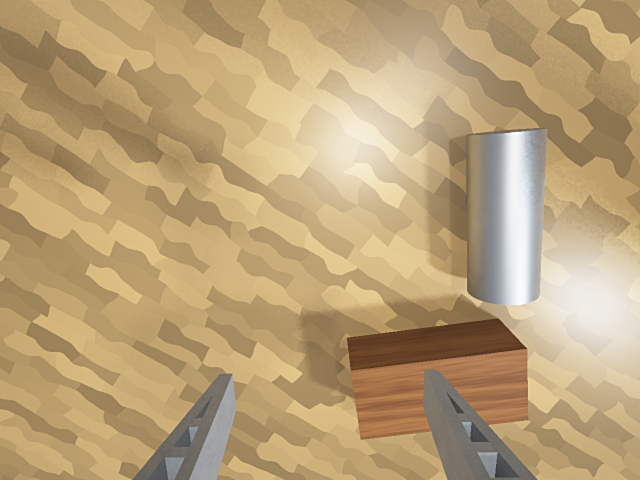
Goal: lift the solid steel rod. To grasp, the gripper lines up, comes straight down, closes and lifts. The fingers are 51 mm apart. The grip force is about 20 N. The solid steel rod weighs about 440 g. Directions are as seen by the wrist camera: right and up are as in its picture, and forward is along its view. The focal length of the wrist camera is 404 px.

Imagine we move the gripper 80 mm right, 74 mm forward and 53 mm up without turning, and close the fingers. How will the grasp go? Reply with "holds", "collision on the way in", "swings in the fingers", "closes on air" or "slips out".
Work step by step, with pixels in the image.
Open fingertips: (446, 214) and (559, 212)
Their height above the table: 15 mm
Way in: clear.
The fingers overlap it by 17 mm from their tips.
Width at the pads: 31 mm
Once gripped, the pads press on it head-on.
Weight: about 440 g
Center of mass: (503, 215), 1 mm horizontally from the middle of where it's gripped
The pads can hold that.
Answer: holds
